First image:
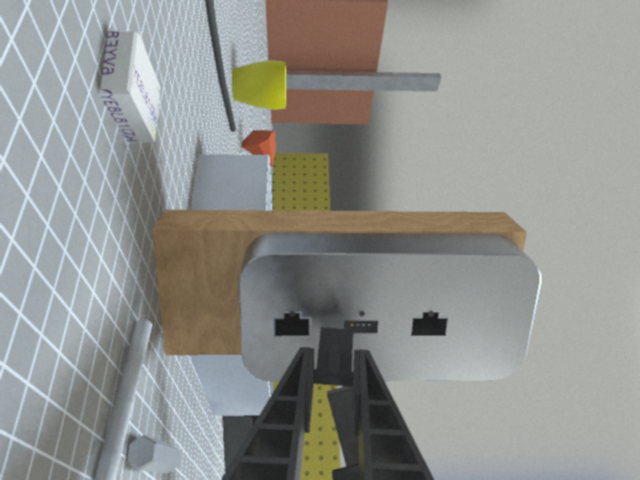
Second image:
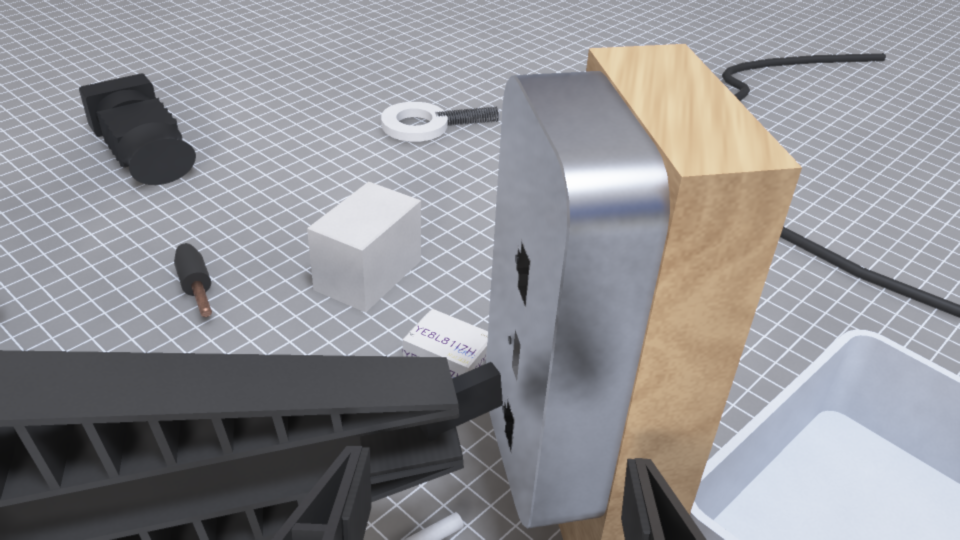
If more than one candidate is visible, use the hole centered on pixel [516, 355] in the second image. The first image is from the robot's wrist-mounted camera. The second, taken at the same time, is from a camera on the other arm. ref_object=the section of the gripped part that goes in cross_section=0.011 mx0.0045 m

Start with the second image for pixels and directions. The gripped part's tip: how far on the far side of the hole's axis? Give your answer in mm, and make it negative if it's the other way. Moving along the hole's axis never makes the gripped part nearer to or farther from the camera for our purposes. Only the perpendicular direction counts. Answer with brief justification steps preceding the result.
The second image: tip at x=497, y=383, hole at x=516, y=355
The first image: tip at x=336, y=332, hole at x=361, y=327
Let g be the gap along the axis, d the offset away from the second image's camera, and s the offset downward in the second image
s ≈ 5.8 mm
In the second image it looks 5.0 mm out along the axis: 0.98 g + 0.21 d = 5.0
In the first image it looks 0.0 mm out along the axis: 0.53 g - 0.71 d + 0.45 s = 0.0
Solving: g = 3.7 mm, d = 6.5 mm
=> 6.5

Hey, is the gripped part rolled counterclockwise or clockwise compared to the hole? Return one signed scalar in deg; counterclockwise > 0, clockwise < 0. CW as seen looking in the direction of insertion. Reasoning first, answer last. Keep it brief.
Across its tip, its midline runs from x=493, y=377 to x=502, y=389
Matched to the hole, that would run from x=493, y=377 to x=502, y=389
So it's rolled about 0°
=> 0

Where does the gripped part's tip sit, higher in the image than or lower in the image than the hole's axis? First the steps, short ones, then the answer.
Tip at x=497, y=383, hole at x=516, y=355
Gap along the axis ≈ 3.7 mm
Pushed straight in, it lands at x=513, y=381
Its miss has a component of 25.1 px toward the bottom of the picture
Scale that way ≈ 4.34 px/mm
Offset = 25.1 / 4.34 = 5.8 mm
=> Lower

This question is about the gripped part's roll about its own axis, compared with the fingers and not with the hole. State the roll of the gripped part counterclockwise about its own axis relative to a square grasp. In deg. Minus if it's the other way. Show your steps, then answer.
Across its tip, its midline runs from x=493, y=377 to x=502, y=389
Square in the fingers, that would run from x=493, y=377 to x=502, y=389
So it's rolled about 0°
=> 0

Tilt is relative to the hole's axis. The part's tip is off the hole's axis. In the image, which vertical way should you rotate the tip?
Down

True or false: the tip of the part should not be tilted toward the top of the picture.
True

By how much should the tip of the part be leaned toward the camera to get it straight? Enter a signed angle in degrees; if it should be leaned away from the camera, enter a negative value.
7°

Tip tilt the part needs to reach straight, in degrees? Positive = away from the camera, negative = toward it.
-7°
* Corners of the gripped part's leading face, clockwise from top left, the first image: x=320, y=326, x=353, y=328, x=352, y=337, x=320, y=335
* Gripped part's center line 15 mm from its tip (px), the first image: x=334, y=368
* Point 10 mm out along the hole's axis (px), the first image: x=364, y=343
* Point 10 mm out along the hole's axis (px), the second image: x=473, y=360
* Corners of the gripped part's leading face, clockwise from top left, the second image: x=491, y=361, x=501, y=373, x=503, y=405, x=494, y=392
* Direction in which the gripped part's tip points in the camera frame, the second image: [0.88, -0.35, 0.31]
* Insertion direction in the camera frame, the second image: [0.98, -0.09, 0.18]
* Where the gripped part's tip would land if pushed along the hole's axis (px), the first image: x=336, y=326

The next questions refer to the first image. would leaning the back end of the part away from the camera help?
no

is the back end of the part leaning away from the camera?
yes
